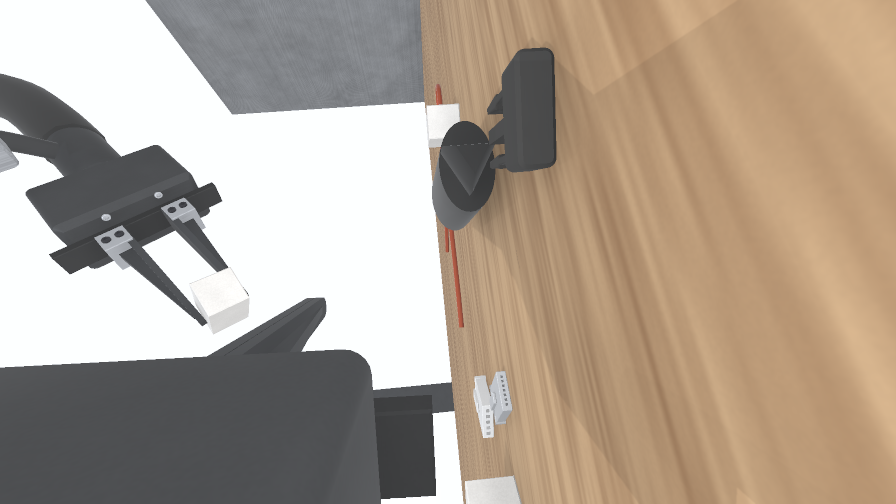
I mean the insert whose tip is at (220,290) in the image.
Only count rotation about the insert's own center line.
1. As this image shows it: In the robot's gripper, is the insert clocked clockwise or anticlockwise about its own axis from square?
Clockwise

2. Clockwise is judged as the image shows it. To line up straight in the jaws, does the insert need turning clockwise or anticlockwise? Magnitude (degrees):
Anticlockwise, 8°

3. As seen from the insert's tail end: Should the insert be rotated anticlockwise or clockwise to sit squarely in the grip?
Clockwise

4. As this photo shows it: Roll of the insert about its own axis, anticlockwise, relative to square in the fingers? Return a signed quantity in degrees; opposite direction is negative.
-8
